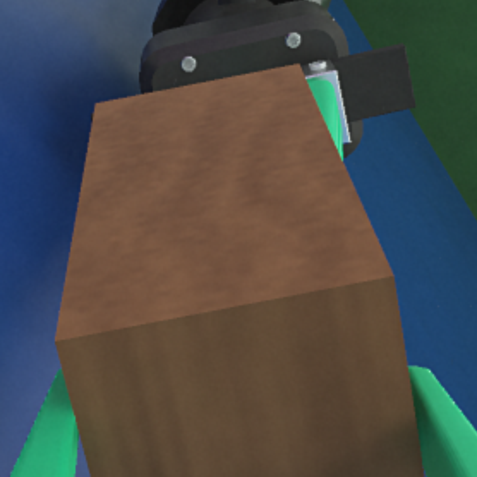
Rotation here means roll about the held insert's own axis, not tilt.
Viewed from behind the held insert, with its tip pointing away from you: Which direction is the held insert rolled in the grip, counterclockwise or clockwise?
Counterclockwise
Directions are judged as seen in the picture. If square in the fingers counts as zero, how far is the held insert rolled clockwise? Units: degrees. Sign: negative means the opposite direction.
-12
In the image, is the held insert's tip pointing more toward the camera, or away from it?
Away
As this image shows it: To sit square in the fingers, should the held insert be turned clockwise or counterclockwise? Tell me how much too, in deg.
12° clockwise
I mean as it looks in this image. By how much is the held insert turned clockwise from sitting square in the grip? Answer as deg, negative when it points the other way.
-12
